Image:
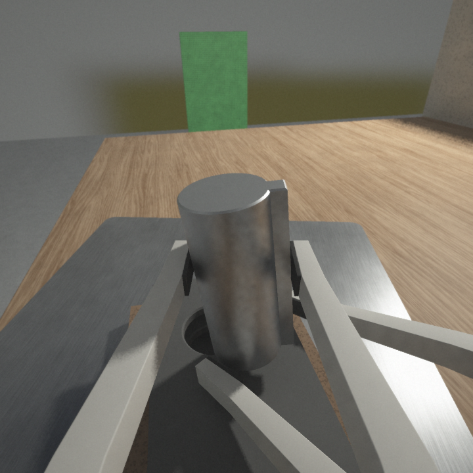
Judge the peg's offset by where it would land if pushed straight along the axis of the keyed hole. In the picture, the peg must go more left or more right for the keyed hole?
More left
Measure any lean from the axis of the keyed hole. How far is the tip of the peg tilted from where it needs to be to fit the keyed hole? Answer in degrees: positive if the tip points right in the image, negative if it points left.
+6°
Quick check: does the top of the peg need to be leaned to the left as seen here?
No.
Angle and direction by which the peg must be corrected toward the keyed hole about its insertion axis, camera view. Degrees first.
13° counterclockwise
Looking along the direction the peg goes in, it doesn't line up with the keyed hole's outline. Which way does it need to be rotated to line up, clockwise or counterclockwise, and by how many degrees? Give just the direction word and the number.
counterclockwise 13
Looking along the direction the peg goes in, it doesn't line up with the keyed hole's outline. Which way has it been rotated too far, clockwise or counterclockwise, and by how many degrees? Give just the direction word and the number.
clockwise 13
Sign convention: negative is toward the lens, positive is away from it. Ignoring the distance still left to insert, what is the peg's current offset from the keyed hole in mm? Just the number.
-21.8
